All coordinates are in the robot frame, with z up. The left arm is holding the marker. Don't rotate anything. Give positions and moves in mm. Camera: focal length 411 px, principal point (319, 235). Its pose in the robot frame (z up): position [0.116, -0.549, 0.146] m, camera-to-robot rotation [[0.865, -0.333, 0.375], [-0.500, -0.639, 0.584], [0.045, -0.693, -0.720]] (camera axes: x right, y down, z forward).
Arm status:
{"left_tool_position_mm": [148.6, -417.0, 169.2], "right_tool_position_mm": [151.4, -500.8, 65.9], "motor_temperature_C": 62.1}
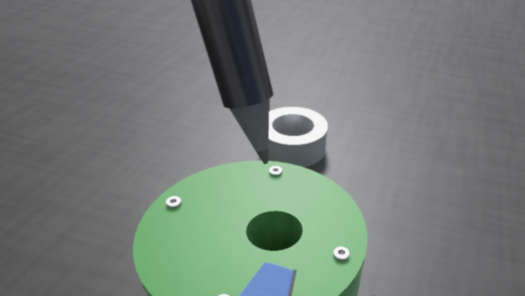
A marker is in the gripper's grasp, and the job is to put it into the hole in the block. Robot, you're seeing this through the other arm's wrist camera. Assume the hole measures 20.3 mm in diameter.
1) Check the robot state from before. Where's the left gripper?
[148.6, -417.0, 169.2]

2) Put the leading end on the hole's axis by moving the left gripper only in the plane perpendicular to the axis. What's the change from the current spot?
[1.2, -1.5, 0.0]
